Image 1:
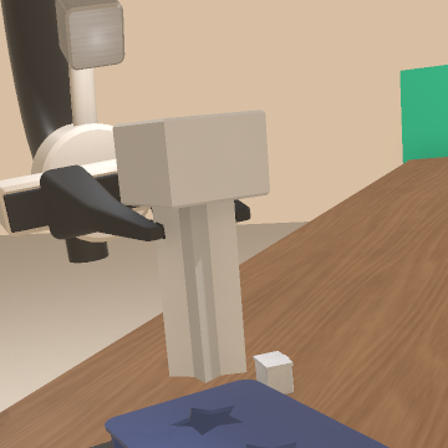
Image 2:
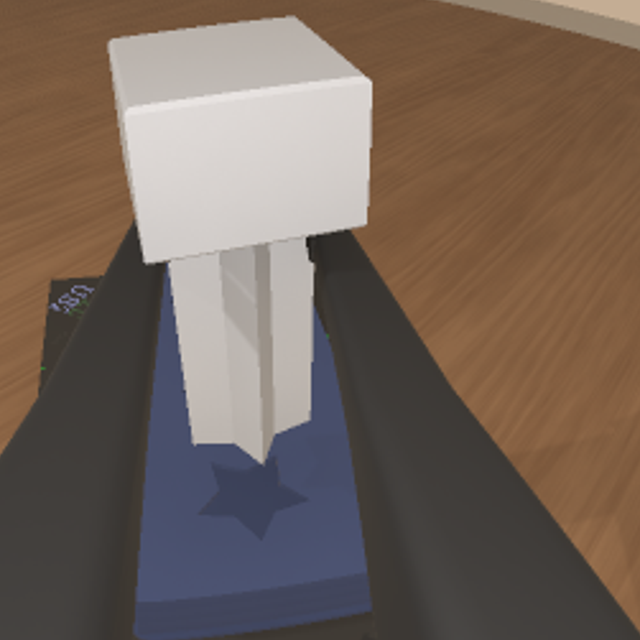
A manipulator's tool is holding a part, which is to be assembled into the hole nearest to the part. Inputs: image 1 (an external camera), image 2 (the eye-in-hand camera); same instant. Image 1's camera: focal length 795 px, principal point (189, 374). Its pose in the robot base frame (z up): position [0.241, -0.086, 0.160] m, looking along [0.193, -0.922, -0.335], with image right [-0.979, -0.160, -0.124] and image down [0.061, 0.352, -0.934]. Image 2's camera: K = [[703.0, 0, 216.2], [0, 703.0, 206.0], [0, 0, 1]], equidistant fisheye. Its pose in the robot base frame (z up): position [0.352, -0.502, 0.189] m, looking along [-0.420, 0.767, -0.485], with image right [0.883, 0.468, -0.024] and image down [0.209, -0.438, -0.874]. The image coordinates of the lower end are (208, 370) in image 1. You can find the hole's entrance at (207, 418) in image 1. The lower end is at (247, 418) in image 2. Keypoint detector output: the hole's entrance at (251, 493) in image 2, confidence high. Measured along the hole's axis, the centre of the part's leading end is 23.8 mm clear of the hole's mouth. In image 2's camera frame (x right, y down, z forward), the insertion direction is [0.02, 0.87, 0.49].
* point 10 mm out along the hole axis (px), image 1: (205, 397)
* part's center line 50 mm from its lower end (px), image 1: (198, 247)
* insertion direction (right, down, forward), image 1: [0.12, 0.93, 0.33]
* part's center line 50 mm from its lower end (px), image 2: (238, 265)
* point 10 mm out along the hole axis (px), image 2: (251, 471)
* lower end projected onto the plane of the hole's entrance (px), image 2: (247, 474)
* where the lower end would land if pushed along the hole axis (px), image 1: (215, 424)

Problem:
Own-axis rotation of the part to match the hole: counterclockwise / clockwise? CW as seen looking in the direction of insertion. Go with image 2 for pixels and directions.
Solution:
clockwise

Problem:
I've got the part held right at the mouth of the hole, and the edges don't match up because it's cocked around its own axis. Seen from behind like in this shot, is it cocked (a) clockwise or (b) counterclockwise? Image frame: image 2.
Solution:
b

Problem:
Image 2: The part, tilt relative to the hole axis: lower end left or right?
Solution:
right

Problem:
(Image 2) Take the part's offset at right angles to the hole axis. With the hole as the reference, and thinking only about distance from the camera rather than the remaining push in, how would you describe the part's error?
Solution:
Further from the camera than the target

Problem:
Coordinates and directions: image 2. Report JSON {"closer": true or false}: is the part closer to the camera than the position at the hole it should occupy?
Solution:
{"closer": false}

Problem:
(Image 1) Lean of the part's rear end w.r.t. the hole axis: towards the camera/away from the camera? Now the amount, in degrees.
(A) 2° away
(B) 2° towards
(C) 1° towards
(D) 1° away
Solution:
A
